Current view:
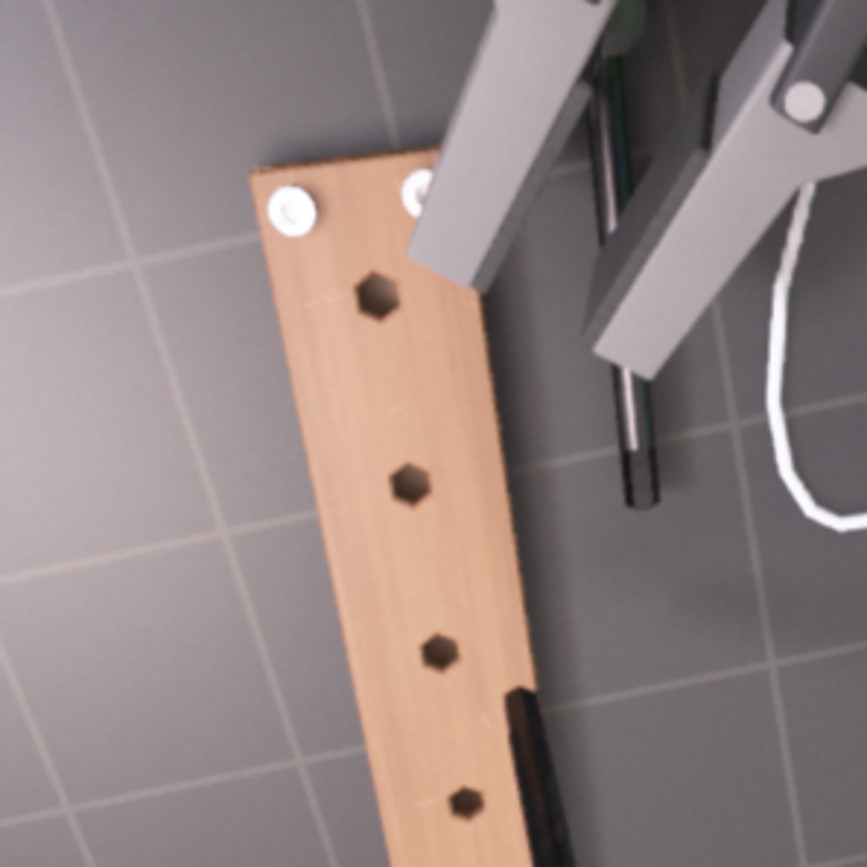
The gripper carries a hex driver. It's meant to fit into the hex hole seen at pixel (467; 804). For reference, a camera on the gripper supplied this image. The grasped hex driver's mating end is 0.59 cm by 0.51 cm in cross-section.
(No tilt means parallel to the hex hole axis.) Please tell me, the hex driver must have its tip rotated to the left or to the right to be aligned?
To the right.

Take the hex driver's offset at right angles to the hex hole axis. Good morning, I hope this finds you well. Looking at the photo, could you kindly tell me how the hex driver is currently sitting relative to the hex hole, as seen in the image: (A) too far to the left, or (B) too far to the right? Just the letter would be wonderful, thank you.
B

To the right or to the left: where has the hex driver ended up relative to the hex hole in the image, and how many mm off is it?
To the right, 8.3 mm

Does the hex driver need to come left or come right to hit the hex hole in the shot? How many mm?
Left, 8.3 mm

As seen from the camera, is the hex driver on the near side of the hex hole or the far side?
near

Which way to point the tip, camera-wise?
Away from the camera.

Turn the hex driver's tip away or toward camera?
away

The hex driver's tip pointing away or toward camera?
toward
